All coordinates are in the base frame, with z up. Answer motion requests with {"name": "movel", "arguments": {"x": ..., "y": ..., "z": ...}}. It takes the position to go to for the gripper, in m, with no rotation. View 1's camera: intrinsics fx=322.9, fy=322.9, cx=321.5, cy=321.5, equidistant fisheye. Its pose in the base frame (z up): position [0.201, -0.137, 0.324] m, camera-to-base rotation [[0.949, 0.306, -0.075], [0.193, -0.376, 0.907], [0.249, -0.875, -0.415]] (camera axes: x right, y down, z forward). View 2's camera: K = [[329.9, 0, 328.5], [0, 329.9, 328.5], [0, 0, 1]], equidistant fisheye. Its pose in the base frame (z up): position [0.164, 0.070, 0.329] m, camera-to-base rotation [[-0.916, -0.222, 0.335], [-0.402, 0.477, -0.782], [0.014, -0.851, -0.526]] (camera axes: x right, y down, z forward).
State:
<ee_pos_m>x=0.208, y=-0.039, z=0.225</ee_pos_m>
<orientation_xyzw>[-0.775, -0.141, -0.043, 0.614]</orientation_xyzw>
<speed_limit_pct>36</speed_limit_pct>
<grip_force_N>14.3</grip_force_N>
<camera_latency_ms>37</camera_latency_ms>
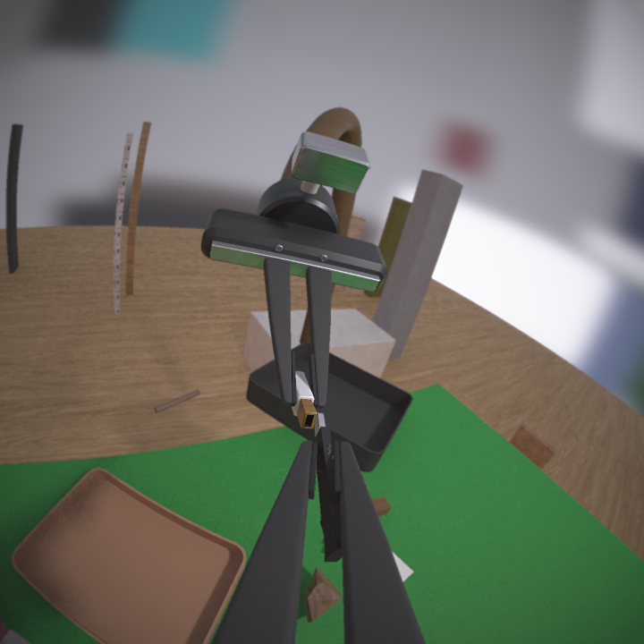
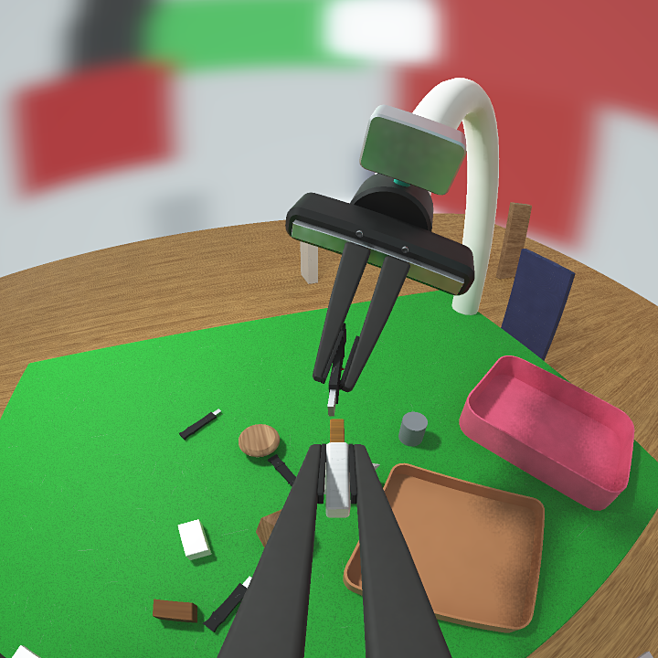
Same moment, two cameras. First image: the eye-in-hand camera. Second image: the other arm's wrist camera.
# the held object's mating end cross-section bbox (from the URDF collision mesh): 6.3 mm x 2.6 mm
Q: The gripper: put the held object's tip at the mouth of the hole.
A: {"name": "movel", "arguments": {"x": 0.204, "y": -0.037, "z": 0.220}}
